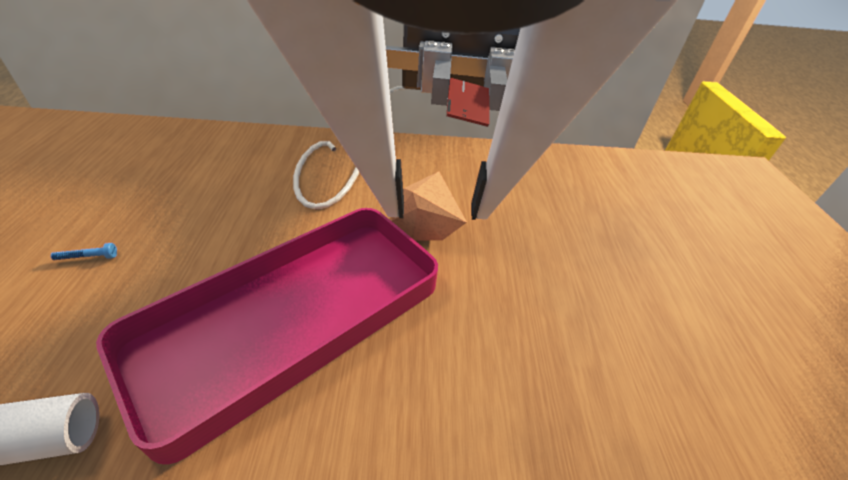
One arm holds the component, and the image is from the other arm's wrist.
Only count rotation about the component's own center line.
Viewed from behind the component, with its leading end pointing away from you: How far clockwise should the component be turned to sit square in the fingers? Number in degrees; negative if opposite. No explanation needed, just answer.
11
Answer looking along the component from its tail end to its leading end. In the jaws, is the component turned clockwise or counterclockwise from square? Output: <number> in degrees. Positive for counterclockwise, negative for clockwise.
11
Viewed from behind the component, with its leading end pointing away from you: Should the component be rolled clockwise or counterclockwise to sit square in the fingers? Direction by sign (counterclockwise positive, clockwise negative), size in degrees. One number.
-11
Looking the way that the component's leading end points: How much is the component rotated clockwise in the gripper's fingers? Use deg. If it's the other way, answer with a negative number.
-11
